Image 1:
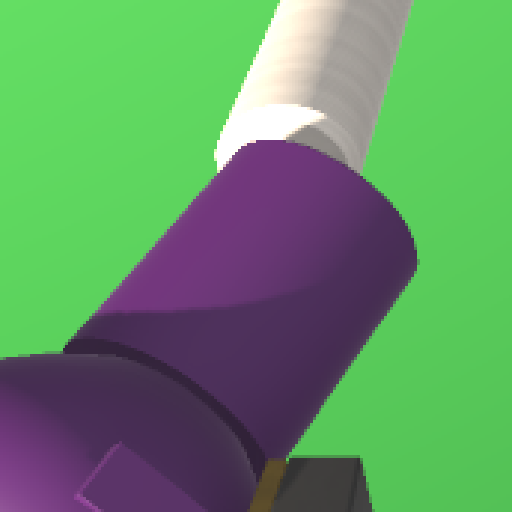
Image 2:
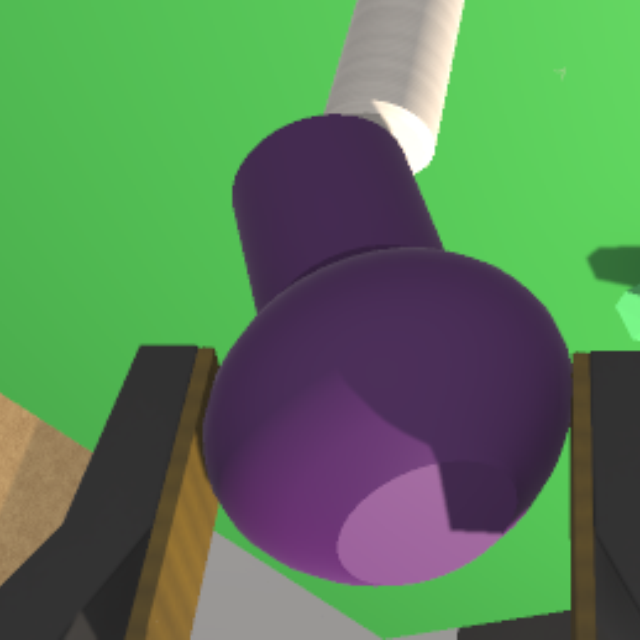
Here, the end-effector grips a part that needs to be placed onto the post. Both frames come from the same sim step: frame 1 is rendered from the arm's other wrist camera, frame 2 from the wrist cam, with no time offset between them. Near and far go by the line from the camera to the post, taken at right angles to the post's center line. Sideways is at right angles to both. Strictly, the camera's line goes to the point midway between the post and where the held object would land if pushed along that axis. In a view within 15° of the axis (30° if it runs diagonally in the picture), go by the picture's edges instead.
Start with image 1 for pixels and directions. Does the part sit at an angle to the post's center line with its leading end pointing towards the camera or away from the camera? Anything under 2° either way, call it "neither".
Towards
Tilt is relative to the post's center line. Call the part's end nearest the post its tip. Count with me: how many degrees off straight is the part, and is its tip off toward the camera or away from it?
18.5 degrees, toward the camera.
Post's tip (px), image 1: (286, 168)
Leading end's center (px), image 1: (325, 215)
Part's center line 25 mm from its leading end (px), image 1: (134, 457)
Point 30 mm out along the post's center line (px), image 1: (190, 428)
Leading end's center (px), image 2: (321, 184)
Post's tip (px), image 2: (375, 147)
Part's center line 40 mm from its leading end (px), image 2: (412, 473)
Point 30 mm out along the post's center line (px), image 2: (319, 376)
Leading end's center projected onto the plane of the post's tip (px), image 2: (333, 142)
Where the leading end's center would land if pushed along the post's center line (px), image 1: (339, 168)
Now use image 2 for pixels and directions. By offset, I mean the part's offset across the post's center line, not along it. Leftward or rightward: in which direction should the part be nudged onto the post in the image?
Rightward
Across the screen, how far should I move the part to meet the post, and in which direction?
4.8 mm to the right
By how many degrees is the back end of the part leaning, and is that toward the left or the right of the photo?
21.0°, toward the right.
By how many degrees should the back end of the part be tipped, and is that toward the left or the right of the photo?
21.0°, toward the left.
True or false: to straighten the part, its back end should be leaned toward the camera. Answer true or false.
false
